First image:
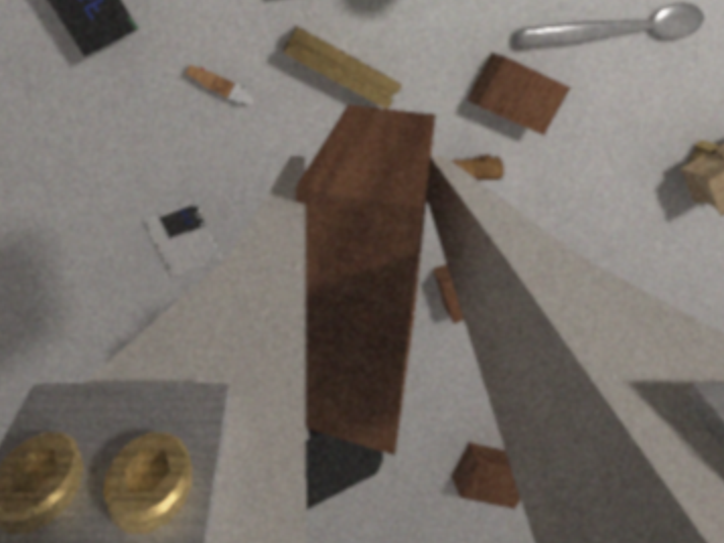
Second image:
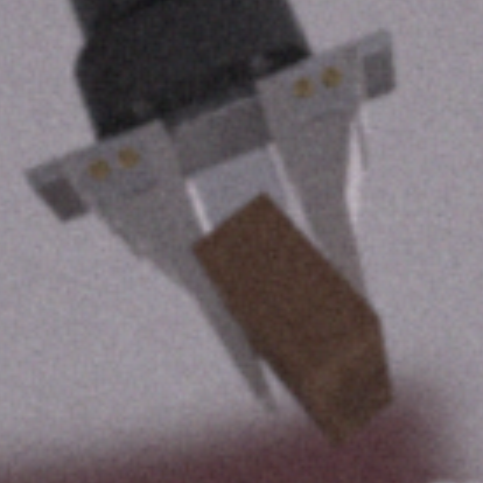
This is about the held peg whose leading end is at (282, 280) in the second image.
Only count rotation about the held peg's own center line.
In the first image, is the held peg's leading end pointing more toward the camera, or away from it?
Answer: Away
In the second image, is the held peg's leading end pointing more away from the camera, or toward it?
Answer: Toward
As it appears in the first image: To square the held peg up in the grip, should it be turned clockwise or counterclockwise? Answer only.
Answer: Counterclockwise
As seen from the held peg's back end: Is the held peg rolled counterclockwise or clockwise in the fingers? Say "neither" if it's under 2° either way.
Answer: Clockwise
